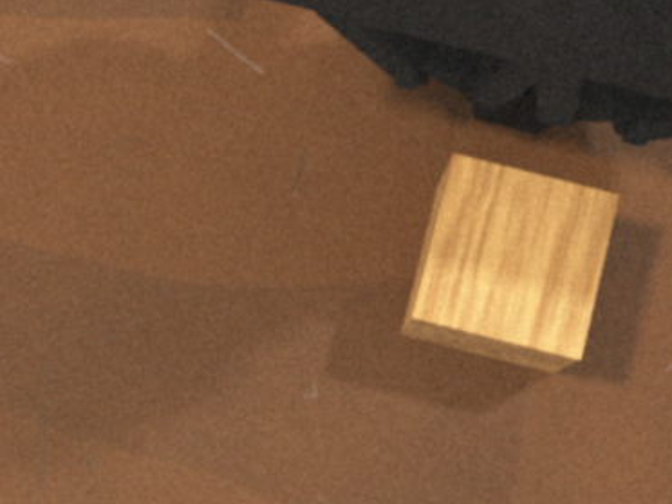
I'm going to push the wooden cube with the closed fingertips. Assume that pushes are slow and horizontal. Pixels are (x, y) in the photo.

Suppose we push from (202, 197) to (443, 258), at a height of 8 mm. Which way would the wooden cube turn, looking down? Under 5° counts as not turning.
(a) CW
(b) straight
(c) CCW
b
